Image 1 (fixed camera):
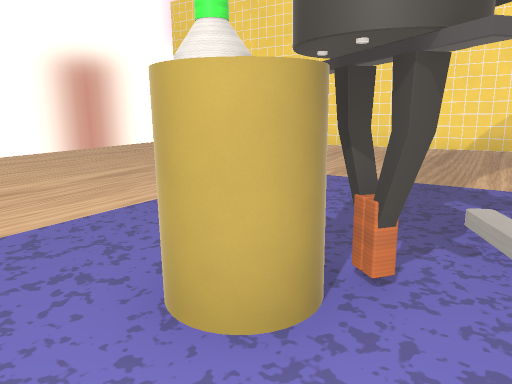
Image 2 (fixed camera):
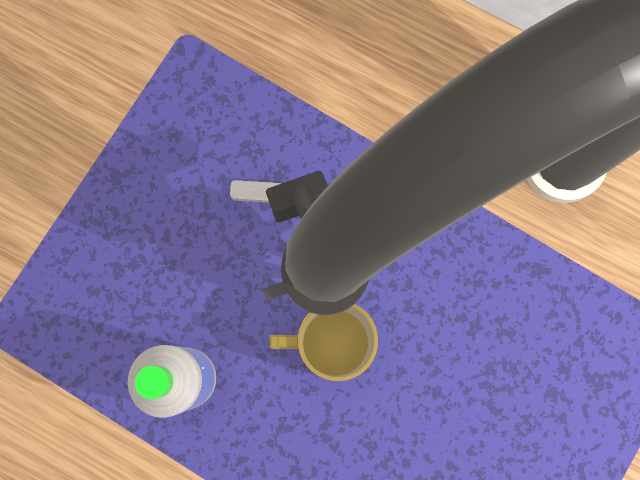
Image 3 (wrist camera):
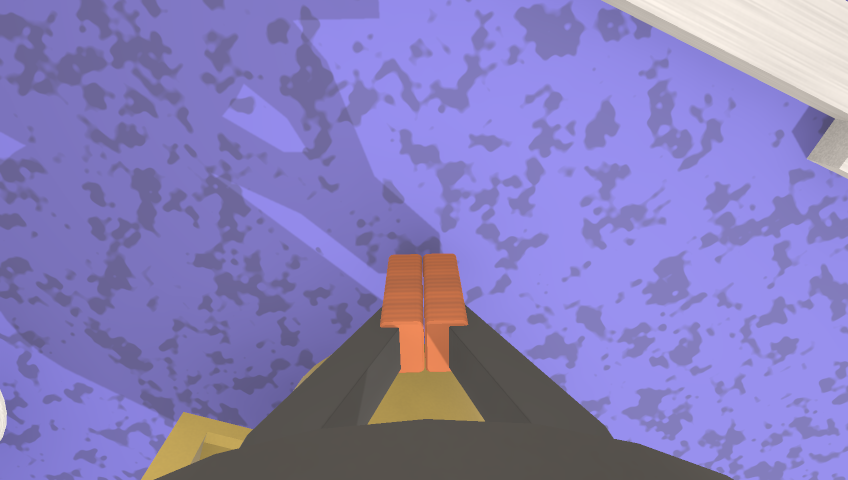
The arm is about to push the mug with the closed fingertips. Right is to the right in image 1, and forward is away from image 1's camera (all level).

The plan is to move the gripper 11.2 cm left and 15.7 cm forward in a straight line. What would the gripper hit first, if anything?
The bottle
